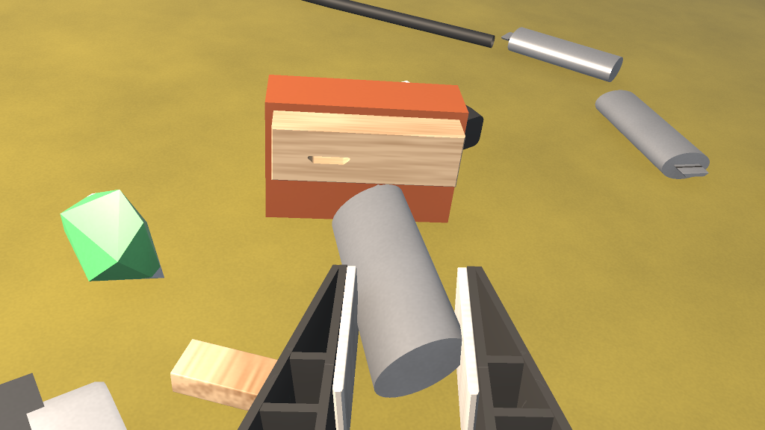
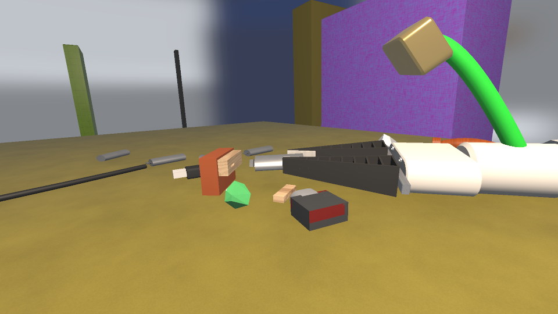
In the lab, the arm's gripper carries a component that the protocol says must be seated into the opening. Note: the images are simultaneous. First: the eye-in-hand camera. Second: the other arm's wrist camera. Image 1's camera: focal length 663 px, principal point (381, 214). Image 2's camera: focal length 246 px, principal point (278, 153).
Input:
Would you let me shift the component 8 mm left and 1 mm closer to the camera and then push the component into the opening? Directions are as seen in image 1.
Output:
Not yet. Swing the component's tail end 8° left, pivoting on its tip. Roll it 35° clockwise, as seen from its tail end. Then make that move, and slide it straight in.

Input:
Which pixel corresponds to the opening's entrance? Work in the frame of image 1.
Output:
(328, 160)

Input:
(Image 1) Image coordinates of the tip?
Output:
(362, 196)

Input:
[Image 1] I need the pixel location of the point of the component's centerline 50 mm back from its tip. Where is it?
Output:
(412, 342)

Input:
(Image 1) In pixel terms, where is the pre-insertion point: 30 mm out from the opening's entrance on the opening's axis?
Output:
(330, 228)

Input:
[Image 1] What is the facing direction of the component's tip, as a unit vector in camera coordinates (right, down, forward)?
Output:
[-0.21, -0.57, 0.79]

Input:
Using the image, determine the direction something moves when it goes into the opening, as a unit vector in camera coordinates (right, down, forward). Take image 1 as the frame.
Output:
[-0.08, -0.58, 0.81]

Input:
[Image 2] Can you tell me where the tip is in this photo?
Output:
(249, 163)

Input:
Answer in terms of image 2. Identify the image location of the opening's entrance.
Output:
(232, 165)

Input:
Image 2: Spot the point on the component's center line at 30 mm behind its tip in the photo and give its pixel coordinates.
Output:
(278, 162)

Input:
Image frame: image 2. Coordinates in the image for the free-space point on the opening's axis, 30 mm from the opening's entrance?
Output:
(261, 165)

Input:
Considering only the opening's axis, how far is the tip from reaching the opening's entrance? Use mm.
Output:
16 mm

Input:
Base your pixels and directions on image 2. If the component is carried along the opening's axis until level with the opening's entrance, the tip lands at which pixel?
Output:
(234, 163)

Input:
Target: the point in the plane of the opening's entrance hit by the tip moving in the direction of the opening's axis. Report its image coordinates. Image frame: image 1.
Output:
(359, 163)

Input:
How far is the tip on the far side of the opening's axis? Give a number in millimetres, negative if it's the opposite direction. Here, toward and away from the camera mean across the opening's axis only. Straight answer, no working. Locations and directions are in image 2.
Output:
8

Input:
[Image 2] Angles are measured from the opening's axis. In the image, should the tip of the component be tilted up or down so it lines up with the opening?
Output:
up

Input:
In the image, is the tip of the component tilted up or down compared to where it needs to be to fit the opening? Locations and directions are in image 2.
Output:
down
